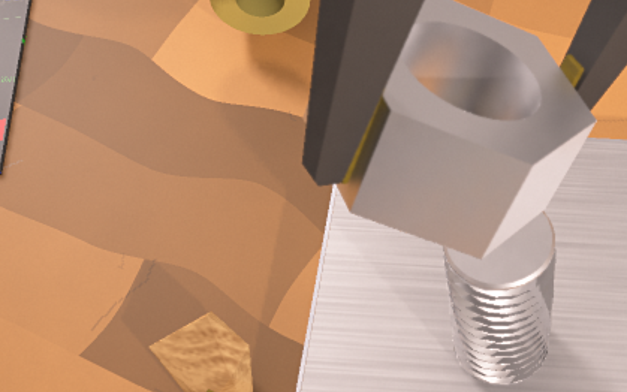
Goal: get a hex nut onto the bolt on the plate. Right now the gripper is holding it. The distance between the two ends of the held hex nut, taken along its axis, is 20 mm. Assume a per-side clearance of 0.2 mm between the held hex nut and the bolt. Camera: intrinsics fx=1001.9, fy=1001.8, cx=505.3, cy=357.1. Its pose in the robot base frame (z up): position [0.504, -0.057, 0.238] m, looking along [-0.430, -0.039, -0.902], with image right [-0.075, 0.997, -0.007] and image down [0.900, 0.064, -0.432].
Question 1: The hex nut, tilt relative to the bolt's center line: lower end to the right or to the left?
Left

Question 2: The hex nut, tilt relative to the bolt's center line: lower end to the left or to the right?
Left

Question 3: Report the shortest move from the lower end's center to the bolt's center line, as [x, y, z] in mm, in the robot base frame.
[-7.1, 11.4, 0.0]

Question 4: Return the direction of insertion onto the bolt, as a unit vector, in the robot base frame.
[0.00, 0.00, -1.00]

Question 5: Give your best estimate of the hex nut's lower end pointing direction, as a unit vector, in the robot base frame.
[0.30, -0.38, -0.87]

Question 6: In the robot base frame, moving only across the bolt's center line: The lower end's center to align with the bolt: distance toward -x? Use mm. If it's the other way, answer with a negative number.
7

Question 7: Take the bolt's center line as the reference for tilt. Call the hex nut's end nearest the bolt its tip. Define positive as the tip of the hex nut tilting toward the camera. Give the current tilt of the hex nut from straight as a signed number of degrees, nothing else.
15

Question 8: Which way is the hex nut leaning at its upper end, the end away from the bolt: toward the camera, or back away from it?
Back away from it

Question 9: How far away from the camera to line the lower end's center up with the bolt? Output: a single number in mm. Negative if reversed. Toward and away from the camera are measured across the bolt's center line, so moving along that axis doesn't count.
5

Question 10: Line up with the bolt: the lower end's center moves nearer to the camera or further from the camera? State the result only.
Further

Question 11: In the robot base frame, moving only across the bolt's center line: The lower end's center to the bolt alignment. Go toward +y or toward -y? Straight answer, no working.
+y

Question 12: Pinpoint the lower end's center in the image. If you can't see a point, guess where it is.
(427, 166)

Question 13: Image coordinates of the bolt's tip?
(499, 237)

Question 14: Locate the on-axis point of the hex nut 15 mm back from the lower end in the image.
(459, 96)

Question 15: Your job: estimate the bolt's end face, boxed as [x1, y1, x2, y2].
[445, 193, 552, 284]

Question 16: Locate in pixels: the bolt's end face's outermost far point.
(495, 193)

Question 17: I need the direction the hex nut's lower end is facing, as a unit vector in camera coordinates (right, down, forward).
[-0.40, 0.63, 0.67]

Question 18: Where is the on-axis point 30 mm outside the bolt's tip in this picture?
(496, 146)

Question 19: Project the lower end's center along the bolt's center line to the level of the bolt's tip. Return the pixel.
(439, 264)

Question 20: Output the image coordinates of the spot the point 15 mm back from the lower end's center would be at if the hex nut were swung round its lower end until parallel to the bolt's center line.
(419, 109)
